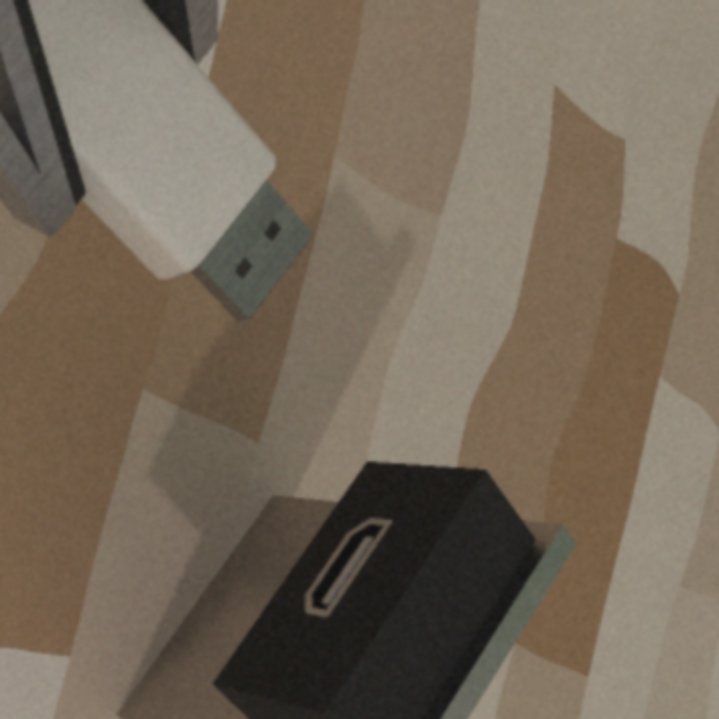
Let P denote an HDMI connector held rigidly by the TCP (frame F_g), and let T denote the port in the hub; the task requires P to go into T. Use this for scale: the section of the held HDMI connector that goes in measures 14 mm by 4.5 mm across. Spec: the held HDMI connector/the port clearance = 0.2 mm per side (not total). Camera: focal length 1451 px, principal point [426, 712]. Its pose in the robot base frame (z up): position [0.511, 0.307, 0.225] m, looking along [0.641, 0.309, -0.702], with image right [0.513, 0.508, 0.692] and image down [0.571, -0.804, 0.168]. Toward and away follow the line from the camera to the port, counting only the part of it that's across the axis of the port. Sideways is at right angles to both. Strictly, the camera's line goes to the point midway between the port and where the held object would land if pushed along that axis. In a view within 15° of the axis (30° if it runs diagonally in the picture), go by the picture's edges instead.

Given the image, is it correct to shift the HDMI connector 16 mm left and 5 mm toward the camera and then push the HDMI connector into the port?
Not yet. Swing the HDMI connector's back end 4° right and 8° toward the camera, pivoting on its leading end. Then make that move, and slide it straight in.

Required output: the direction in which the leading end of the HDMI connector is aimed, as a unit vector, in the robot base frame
[0.99, 0.00, 0.16]

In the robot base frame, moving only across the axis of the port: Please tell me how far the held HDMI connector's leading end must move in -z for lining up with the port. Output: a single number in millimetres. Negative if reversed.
3

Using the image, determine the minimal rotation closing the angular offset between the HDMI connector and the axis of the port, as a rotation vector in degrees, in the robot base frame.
[0, 9, 0]

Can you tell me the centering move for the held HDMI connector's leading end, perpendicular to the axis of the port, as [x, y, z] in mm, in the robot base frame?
[0.0, -16.0, -3.2]
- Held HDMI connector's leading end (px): [273, 280]
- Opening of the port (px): [343, 565]
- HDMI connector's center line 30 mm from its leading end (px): [86, 73]
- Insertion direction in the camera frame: [0.51, 0.57, 0.64]
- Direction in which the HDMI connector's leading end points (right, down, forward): [0.62, 0.59, 0.52]
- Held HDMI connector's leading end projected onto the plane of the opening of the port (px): [422, 475]
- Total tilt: 9°
